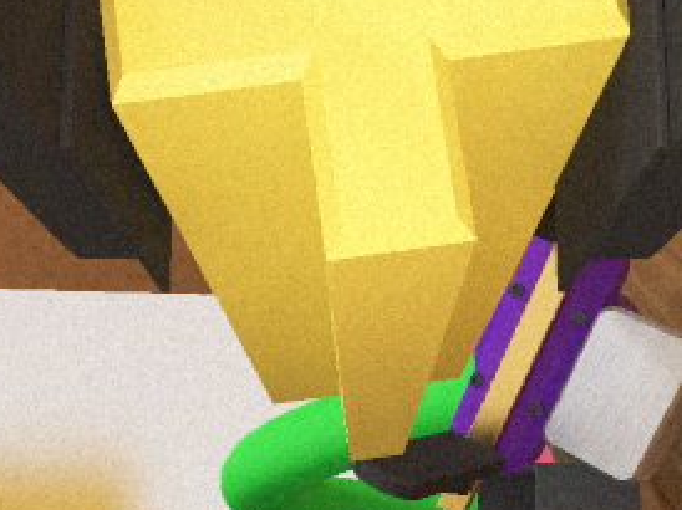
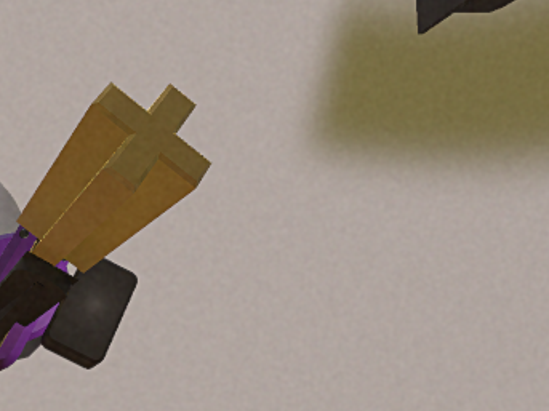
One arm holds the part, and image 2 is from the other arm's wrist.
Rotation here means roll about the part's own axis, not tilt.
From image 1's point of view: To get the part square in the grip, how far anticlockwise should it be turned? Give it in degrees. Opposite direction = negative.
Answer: -8
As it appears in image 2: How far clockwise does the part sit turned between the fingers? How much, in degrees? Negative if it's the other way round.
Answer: 8
